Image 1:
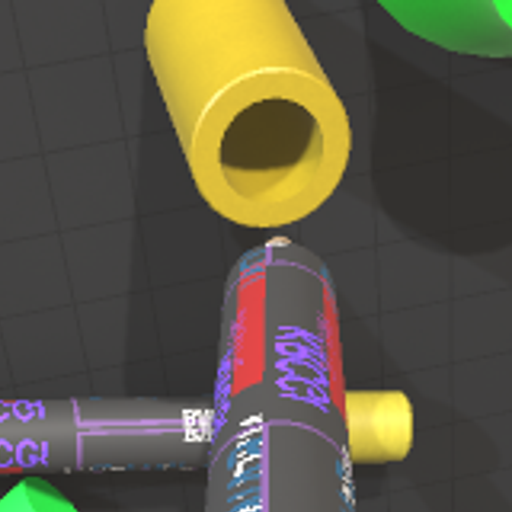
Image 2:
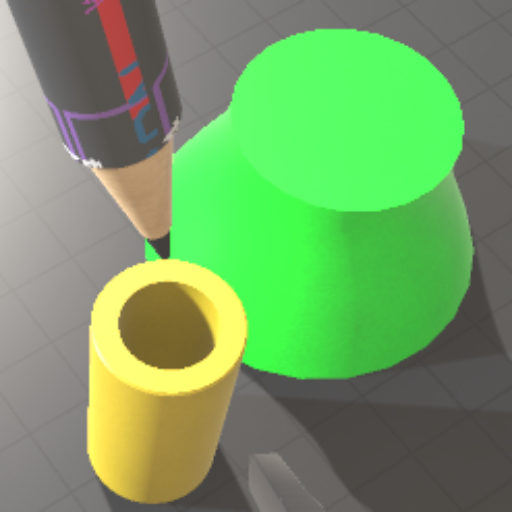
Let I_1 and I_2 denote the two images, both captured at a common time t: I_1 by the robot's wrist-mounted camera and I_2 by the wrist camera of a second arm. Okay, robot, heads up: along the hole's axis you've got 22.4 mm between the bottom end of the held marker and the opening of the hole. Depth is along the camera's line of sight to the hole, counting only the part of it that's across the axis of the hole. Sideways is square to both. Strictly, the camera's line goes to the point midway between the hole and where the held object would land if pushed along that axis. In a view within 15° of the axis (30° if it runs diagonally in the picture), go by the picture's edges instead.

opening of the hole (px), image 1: [271, 151]
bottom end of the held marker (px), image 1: [279, 238]
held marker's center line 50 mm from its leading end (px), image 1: [280, 377]
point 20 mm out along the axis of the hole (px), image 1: [302, 216]
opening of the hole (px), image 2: [169, 324]
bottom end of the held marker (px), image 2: [165, 255]
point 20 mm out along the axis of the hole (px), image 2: [181, 246]
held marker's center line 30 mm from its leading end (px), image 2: [108, 81]
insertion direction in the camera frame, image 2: [0.01, 0.40, 0.92]
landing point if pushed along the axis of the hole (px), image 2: [153, 342]
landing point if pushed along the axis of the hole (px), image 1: [247, 164]
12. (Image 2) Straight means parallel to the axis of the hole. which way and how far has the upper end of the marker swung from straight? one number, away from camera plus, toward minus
+2°
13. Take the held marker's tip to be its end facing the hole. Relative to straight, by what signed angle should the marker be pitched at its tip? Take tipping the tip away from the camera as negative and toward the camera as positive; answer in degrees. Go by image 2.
-2°
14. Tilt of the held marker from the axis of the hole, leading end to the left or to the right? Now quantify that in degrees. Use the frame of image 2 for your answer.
right, 16°
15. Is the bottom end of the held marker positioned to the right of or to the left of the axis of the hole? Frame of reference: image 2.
left
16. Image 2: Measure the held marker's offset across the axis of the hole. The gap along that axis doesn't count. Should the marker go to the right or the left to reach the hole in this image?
The right
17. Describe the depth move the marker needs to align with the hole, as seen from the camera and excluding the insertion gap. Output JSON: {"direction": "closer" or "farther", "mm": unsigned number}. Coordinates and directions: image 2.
{"direction": "farther", "mm": 3.4}
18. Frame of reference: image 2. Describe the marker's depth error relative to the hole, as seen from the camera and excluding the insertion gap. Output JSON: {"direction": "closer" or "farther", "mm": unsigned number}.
{"direction": "closer", "mm": 3.4}
